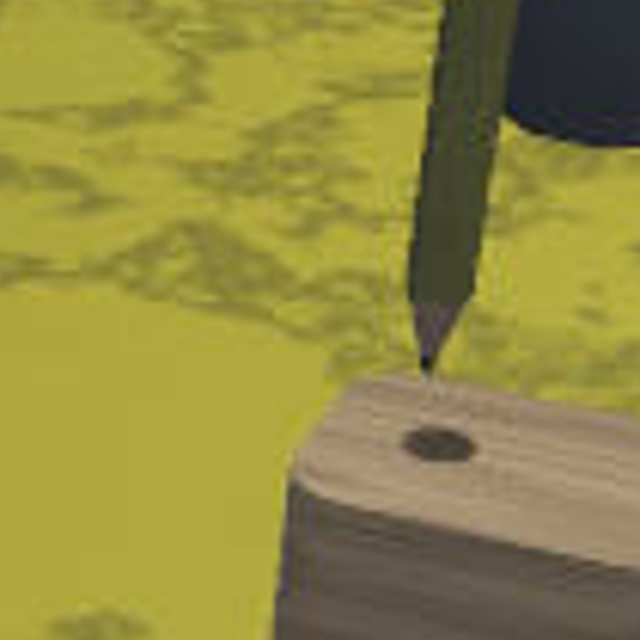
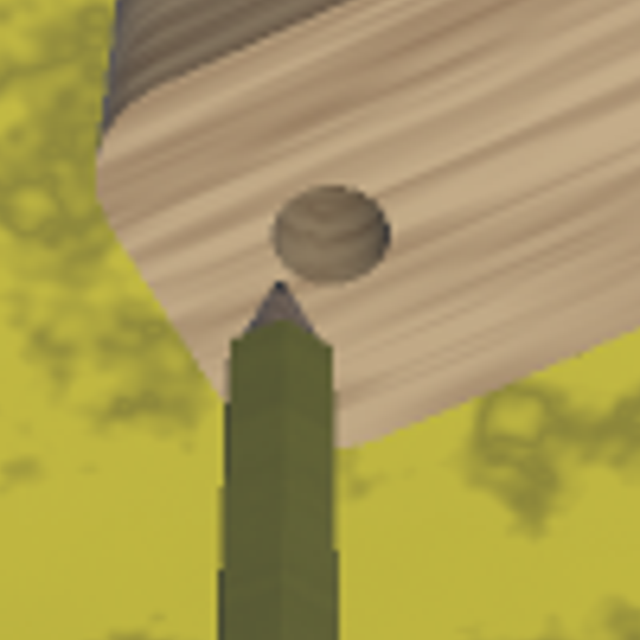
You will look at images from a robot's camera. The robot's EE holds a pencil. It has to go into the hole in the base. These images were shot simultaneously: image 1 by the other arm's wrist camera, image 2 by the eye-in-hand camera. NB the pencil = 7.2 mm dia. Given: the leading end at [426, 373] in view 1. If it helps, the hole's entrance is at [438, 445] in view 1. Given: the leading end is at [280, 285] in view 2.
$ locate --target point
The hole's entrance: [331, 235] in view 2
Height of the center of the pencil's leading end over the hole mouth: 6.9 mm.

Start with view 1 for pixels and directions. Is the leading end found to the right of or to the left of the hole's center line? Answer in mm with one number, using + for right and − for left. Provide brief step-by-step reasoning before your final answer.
Leading end at [426, 373], hole at [438, 445]
Gap along the axis ≈ 6.9 mm
Pushed straight in, it lands at [417, 431]
Its miss has a component of 22.2 px left
Scale that way ≈ 9.87 px/mm
Offset = 22.2 / 9.87 = 2.2 mm
=> -2.2
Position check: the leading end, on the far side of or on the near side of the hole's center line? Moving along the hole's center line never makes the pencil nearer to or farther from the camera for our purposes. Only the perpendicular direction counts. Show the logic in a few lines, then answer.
View 1: leading end at [426, 373], hole at [438, 445]
View 2: leading end at [280, 285], hole at [331, 235]
Let g be the gap along the axis, d the offset away from view 1's camera, and s the offset to the right in view 1
s ≈ -2.2 mm
In view 1 it looks 7.2 mm out along the axis: 0.89 g + 0.46 d = 7.2
In view 2 it looks 3.1 mm out along the axis: 0.53 g - 0.67 d - 0.53 s = 3.1
Solving: g = 6.8 mm, d = 2.5 mm
=> far side
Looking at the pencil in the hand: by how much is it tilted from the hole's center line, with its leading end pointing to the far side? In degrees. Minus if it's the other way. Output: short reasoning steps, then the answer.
Leading end at [426, 373]
30 mm back along its center line: [466, 96]
If it were straight, that would be at [466, 96]
The difference has a component of 0.0 px to the far side
At about 3.74 px/mm, that's 0.0 / 3.74 = 0.0 mm
Its tail end leans asin(0.0 / 30) = 0° that way
=> 0
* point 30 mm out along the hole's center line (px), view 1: [479, 174]
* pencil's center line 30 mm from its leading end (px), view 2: [277, 577]
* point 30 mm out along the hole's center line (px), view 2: [336, 509]
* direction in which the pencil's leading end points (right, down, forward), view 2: [0.01, -0.33, 0.94]
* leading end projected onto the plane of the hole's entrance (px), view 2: [280, 229]
